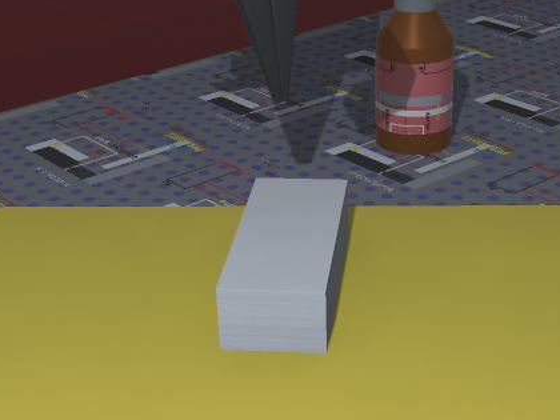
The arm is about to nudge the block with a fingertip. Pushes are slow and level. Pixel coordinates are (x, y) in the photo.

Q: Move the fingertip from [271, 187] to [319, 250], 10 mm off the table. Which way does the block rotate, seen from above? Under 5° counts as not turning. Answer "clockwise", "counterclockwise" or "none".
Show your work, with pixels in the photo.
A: In the photo, it goes mostly down.
The center of mass is at [288, 258]. Projected to the push's height, it's at [289, 270].
The push's line passes right of the center of mass.
Pushing down, right of the center of mass, turns it clockwise.
Answer: clockwise
